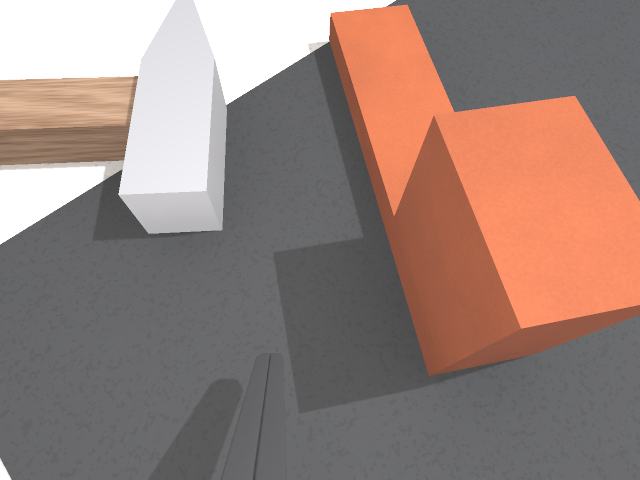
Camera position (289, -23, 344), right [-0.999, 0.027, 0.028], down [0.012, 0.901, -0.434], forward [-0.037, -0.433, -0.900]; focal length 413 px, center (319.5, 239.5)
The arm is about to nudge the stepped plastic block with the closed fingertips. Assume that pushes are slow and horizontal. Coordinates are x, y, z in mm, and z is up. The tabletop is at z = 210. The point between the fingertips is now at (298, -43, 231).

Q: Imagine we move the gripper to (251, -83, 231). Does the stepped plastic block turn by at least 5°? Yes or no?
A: No

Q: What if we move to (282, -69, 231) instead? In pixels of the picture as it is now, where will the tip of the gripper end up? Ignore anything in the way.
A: (326, 267)
